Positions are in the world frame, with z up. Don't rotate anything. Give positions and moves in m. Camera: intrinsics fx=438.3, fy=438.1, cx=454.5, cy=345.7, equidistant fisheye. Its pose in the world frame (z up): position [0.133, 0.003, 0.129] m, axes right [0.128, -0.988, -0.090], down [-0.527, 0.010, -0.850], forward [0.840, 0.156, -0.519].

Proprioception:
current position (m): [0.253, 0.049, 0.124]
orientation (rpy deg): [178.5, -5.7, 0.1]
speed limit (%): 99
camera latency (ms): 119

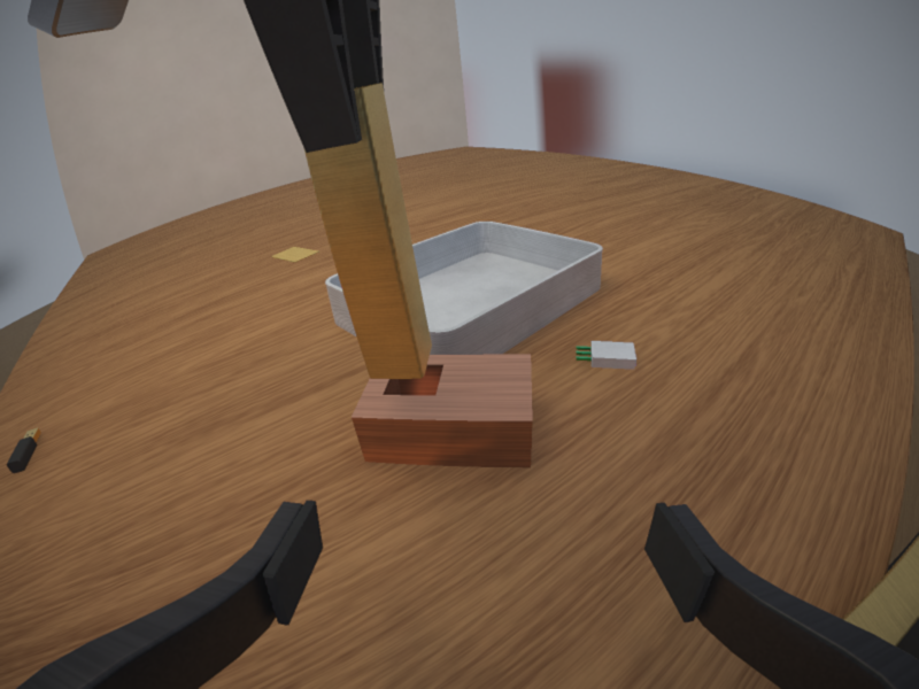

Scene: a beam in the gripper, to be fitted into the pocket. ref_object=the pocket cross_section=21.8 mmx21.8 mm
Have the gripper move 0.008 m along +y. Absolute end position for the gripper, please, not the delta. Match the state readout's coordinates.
[0.253, 0.057, 0.124]

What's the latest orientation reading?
[178.5, -5.7, 0.1]
